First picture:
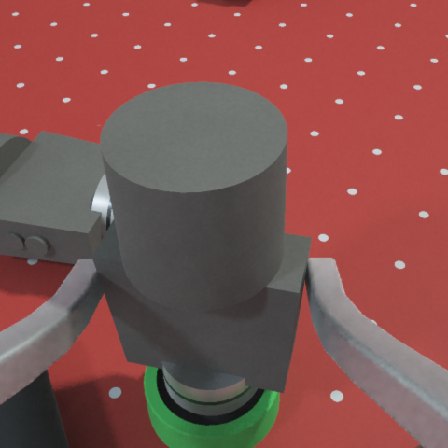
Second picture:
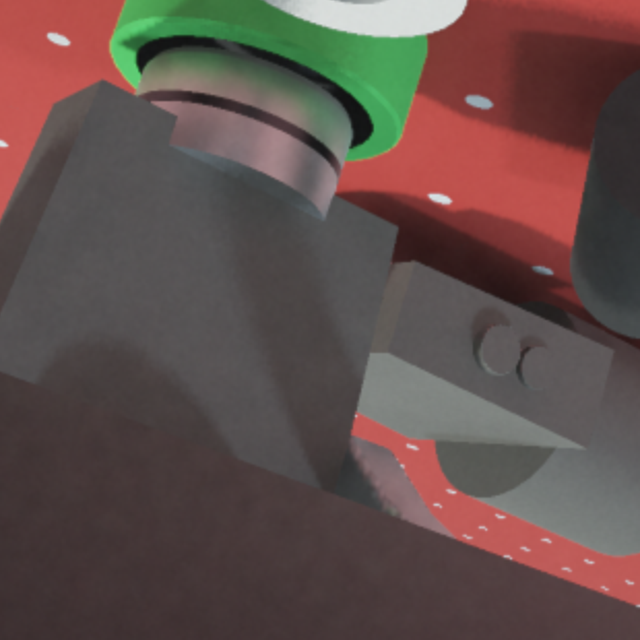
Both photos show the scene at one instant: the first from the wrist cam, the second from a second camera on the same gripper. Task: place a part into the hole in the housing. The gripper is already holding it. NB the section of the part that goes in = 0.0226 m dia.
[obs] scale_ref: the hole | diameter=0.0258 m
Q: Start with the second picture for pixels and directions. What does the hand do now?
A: It's lined up and straight, so push it straight in.
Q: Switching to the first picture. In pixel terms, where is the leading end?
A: (213, 373)
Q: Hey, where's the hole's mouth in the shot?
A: (212, 373)
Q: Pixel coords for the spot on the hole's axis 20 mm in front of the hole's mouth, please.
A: (207, 319)
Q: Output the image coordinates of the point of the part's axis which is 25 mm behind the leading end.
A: (207, 303)
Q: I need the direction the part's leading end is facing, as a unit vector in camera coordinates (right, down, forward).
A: [0.01, 0.78, 0.63]
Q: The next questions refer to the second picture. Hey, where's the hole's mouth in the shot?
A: (252, 96)
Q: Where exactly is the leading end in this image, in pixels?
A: (249, 97)
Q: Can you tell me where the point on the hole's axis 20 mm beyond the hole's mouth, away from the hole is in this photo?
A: (192, 274)
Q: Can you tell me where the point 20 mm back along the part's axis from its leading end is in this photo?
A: (189, 275)
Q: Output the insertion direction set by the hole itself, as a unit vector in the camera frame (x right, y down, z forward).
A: [0.32, -0.92, 0.23]
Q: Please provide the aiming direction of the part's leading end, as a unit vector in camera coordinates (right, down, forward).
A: [0.32, -0.92, 0.24]
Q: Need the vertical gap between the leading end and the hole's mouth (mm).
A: 0.2
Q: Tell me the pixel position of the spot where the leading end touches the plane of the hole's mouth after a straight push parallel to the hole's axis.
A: (250, 95)
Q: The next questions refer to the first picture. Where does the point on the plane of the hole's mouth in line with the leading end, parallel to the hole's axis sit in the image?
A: (213, 373)
